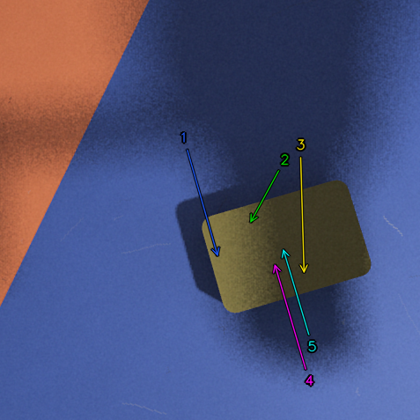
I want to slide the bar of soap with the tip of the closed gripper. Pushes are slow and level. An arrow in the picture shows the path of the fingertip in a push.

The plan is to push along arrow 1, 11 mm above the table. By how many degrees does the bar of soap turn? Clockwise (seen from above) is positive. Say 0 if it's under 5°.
-30
